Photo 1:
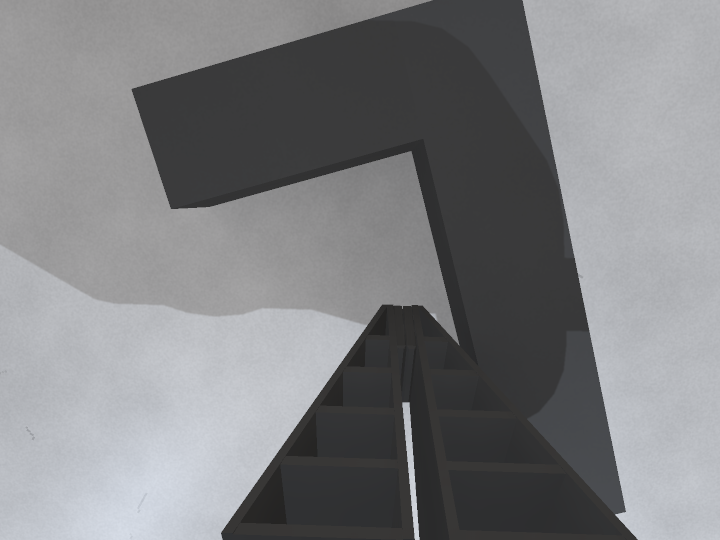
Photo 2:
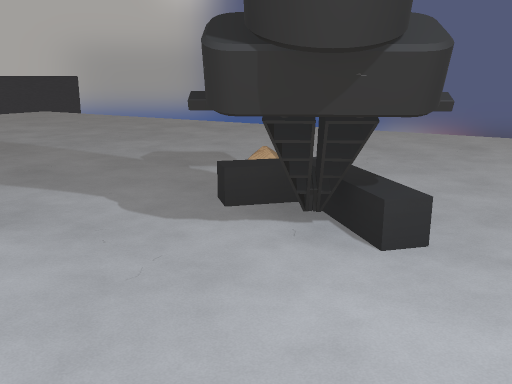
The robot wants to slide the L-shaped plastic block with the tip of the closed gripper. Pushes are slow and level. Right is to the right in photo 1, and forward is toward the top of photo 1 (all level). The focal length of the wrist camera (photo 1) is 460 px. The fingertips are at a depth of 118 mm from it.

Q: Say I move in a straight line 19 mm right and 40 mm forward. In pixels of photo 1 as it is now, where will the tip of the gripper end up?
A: (480, 174)

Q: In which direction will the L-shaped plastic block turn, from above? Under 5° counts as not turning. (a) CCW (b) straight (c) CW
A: a
